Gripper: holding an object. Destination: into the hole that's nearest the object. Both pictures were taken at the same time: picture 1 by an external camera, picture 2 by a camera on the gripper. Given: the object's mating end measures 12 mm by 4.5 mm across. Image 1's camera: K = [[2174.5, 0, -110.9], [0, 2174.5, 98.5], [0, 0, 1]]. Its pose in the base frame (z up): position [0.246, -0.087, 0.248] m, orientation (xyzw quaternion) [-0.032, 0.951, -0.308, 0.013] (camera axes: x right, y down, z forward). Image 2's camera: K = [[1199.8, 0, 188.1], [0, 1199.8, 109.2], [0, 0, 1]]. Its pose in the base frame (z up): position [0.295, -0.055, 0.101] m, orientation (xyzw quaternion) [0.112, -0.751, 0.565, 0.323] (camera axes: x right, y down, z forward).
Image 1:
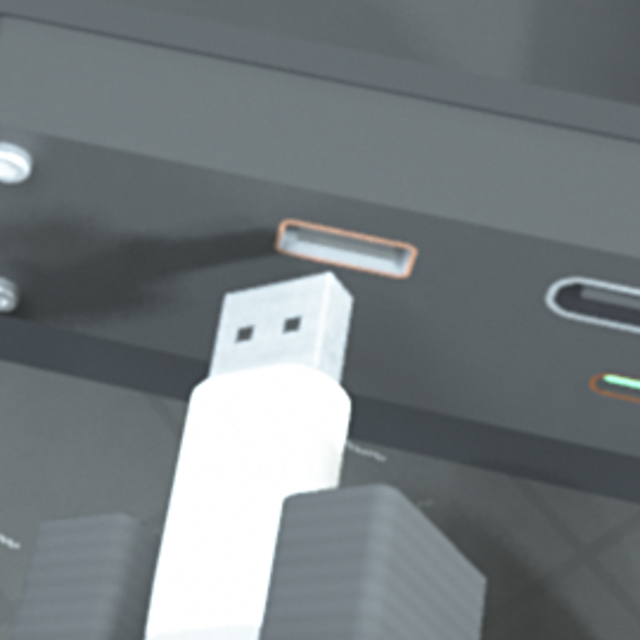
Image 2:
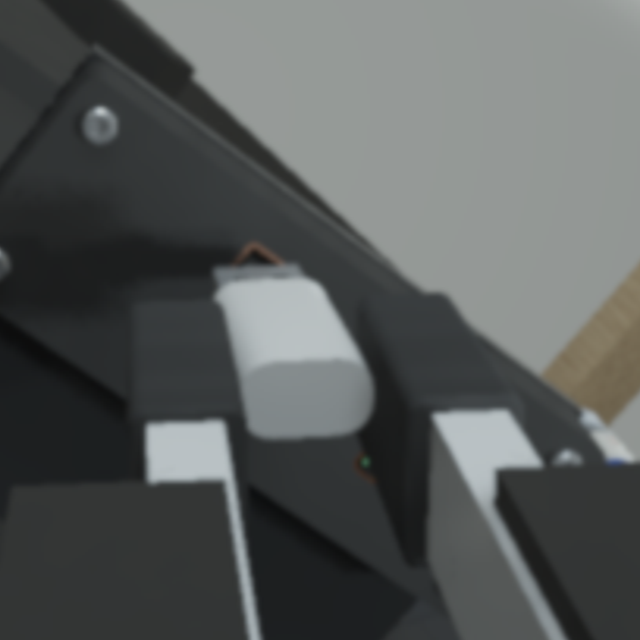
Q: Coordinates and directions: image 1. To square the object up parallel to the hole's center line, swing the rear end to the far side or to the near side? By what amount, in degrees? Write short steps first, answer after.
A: If it were straight, the object would be seen about 58° from end-on
It's seen about 55° from end-on
Its rear end leans 58 - 55 = 3° to the near side, so its tip points to the far side
Answer: Far side, 3°

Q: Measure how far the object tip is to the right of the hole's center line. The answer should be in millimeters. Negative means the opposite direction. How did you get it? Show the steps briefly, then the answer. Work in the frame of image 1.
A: Tip at [288, 295], hole at [345, 248]
Gap along the axis ≈ 6.8 mm
Pushed straight in, it lands at [298, 239]
Its miss has a component of 47.8 px left
Scale that way ≈ 10.17 px/mm
Offset = 47.8 / 10.17 = 4.7 mm
Answer: -4.7

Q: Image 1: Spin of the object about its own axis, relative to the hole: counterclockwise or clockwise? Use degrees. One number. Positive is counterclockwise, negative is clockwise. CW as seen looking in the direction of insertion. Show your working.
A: Across its tip, its midline runs from [236, 306] to [342, 284]
Matched to the hole, that would run from [228, 282] to [349, 308]
So it's rolled about 39° counterclockwise
Answer: 39
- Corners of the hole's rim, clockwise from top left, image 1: [286, 221], [413, 248], [403, 275], [279, 249]
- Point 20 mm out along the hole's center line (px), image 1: [317, 422]
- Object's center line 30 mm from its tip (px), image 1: [241, 562]
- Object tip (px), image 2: [255, 281]
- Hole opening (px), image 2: [275, 282]
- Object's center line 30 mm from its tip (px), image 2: [292, 366]
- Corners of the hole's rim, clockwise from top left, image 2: [253, 244], [320, 293], [298, 319], [231, 271]
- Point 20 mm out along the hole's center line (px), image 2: [294, 339]
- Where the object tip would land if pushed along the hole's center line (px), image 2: [250, 264]
